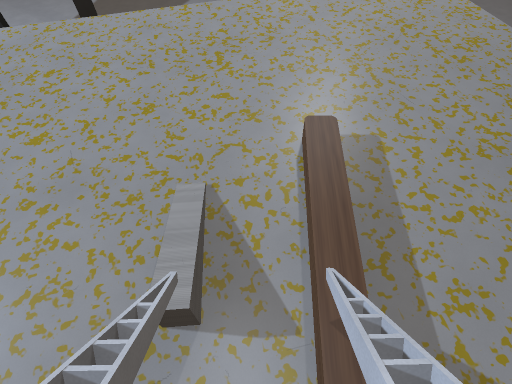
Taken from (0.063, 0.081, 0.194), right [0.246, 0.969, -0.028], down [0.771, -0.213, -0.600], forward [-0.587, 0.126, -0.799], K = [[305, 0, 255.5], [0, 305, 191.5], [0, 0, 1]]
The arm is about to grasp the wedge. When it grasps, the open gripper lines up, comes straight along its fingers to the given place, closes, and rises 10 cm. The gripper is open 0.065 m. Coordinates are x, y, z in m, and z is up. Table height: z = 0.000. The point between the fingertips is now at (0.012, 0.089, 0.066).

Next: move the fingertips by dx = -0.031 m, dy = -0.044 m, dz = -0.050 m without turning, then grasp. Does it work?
Yes.

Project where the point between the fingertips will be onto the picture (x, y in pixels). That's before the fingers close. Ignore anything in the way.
(172, 277)

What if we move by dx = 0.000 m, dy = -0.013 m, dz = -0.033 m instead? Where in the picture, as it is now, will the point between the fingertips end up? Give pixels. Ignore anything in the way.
(229, 305)

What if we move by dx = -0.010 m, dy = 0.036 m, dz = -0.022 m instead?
(314, 255)
